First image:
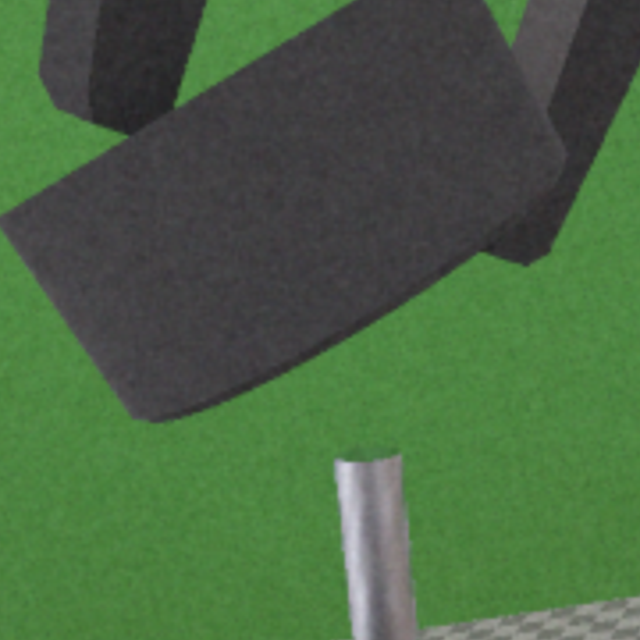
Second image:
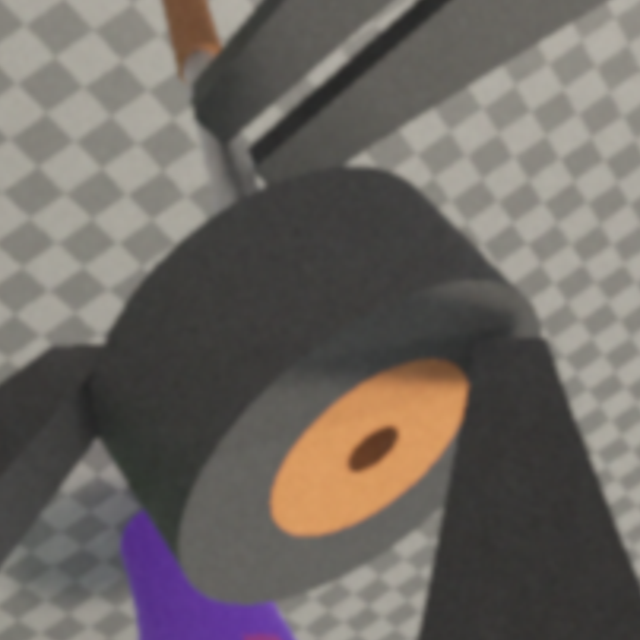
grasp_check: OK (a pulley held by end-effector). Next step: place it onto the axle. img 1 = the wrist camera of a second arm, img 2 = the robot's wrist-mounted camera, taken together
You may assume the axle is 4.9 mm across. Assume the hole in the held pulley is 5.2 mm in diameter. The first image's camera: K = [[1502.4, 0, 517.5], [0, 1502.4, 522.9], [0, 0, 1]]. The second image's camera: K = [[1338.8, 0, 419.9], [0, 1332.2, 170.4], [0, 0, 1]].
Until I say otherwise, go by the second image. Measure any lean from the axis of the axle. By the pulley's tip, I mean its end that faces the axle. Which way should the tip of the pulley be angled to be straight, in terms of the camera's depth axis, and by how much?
Away from the camera, 18°
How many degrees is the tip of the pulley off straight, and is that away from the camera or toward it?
18°, toward the camera
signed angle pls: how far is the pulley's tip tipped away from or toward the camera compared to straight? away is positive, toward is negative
-18°
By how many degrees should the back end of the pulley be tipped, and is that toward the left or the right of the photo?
19°, toward the left.
